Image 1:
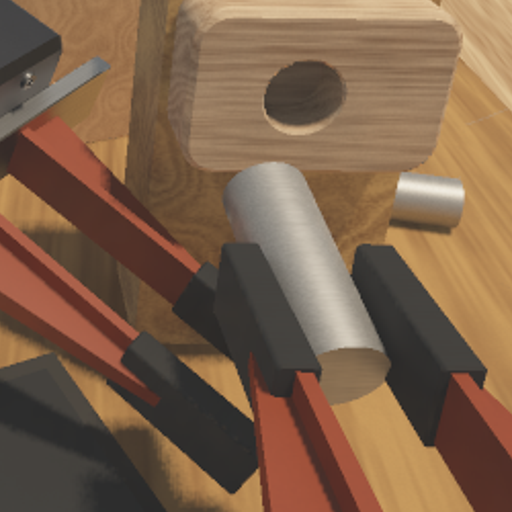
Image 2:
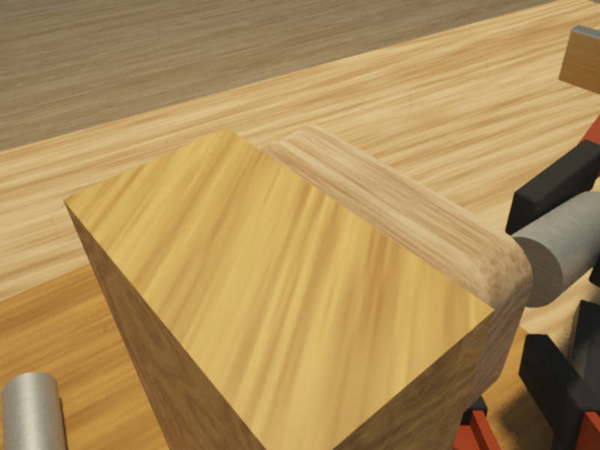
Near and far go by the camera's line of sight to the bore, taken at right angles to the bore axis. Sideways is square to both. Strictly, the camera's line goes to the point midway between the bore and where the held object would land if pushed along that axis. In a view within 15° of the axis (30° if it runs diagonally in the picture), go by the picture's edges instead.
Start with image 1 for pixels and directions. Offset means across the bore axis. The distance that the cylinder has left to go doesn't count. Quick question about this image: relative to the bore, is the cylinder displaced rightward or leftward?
It's displaced leftward.
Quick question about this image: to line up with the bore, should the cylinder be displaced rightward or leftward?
It should be displaced rightward.
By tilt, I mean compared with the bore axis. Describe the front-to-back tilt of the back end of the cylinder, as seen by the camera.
Leaning away from the camera
